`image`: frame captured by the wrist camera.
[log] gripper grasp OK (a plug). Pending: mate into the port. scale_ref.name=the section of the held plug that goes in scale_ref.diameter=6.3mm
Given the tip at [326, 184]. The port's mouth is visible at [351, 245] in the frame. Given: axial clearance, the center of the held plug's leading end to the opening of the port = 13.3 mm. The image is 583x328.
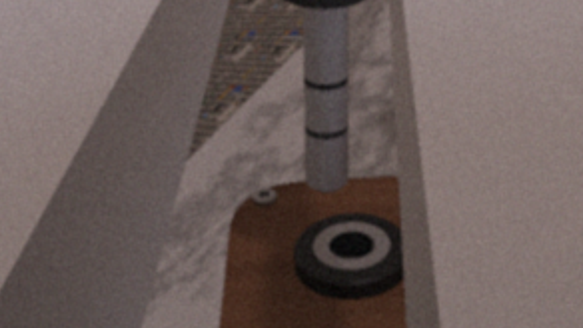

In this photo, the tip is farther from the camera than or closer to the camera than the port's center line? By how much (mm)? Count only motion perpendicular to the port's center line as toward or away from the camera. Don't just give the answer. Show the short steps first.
Tip at [326, 184], port at [351, 245]
Gap along the axis ≈ 13.3 mm
Pushed straight in, it lands at [329, 264]
Its miss has a component of 18.4 px closer to the camera
Scale that way ≈ 4.1 px/mm
Offset = 18.4 / 4.1 = 4.5 mm
Answer: 4.5 mm closer

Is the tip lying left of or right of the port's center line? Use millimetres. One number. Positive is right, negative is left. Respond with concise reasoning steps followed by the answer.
Tip at [326, 184], port at [351, 245]
Gap along the axis ≈ 13.3 mm
Pushed straight in, it lands at [329, 264]
Its miss has a component of 22.5 px left
Scale that way ≈ 6.61 px/mm
Offset = 22.5 / 6.61 = 3.4 mm
Answer: -3.4
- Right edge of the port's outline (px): [374, 244]
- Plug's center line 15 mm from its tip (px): [326, 90]
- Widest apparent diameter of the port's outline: 46 px
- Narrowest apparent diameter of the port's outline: 28 px
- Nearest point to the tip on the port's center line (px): [349, 166]
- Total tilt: 1 degree
